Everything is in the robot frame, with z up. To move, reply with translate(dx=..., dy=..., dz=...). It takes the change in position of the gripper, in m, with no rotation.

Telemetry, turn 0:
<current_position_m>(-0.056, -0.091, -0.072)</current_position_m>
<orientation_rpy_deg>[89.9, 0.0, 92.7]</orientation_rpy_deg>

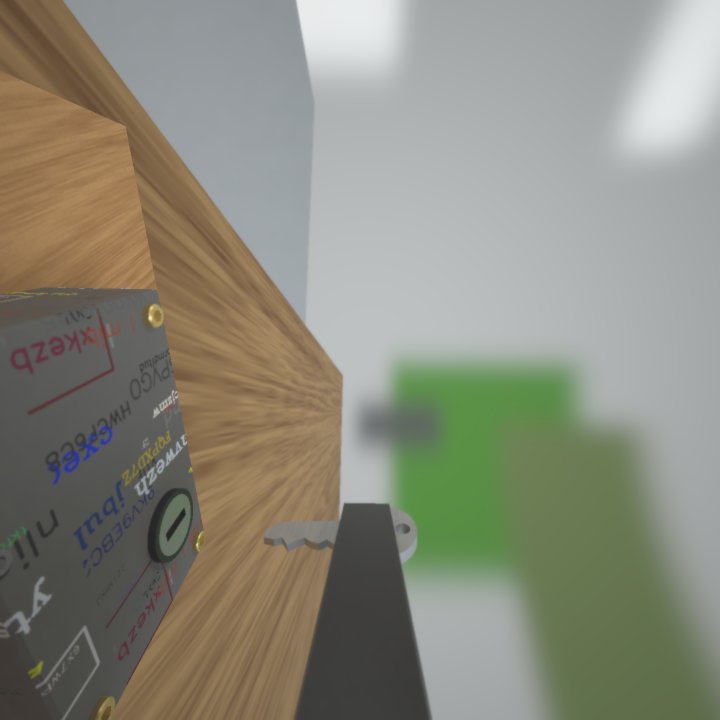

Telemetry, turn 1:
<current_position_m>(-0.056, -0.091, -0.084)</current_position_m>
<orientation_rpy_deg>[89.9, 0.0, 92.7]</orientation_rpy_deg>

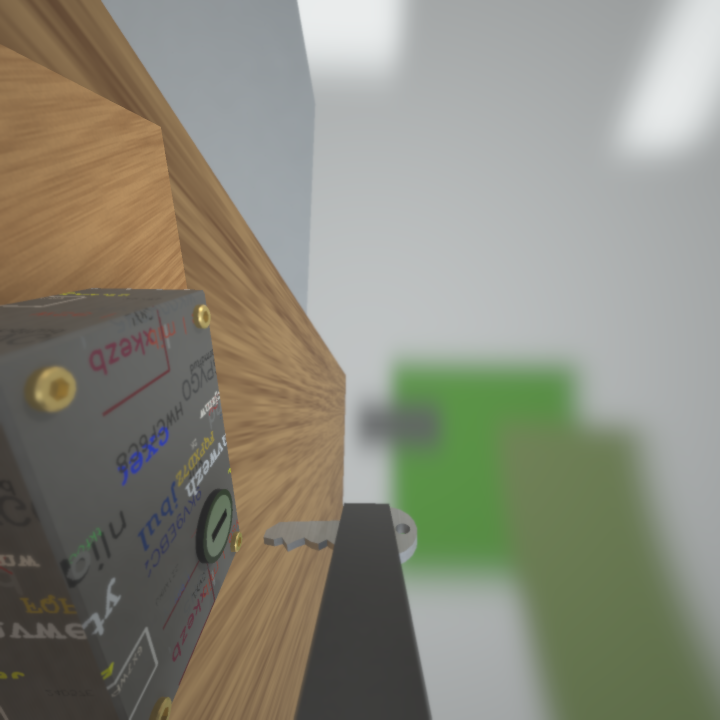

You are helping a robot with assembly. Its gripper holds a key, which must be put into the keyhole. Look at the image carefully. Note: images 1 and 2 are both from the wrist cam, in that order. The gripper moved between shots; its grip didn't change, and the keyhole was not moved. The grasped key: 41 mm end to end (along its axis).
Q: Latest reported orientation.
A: [89.9, 0.0, 92.7]
